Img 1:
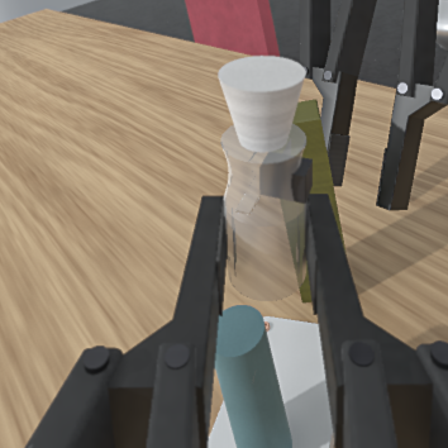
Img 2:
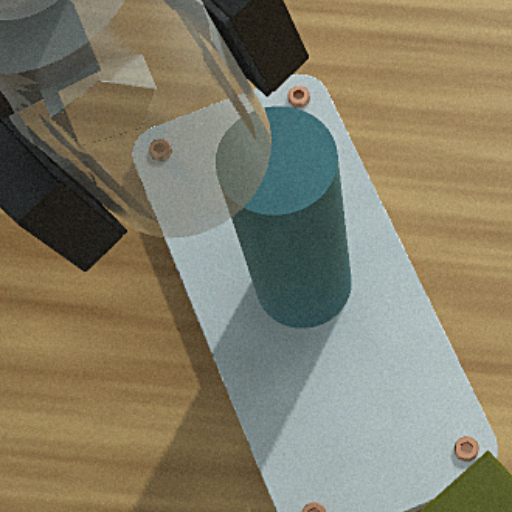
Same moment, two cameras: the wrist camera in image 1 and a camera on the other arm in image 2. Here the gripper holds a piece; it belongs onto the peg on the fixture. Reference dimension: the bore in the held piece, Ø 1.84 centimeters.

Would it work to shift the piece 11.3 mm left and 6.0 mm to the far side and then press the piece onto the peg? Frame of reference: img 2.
No. That move goes the wrong way. Swing the piece's tail end 10° right and 3° to the far side, pivoting on its bottom. Shift the piece 11.3 mm right and 6.0 mm to the far side. Then slide it straight on.
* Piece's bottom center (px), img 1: (266, 268)
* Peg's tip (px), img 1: (235, 329)
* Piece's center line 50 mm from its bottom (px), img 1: (262, 108)
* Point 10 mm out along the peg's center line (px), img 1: (228, 301)
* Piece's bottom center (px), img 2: (182, 150)
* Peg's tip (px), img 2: (276, 159)
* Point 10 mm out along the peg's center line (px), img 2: (268, 121)
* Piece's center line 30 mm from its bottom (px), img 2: (74, 21)
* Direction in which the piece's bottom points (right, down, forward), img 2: [0.15, 0.23, 0.96]
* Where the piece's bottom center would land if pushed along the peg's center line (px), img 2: (207, 218)
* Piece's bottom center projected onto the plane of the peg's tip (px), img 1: (278, 321)

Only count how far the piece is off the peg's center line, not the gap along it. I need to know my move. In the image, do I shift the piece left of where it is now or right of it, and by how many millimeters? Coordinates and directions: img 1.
Left of it, 12.6 mm

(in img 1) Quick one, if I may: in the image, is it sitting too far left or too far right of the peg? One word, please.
right
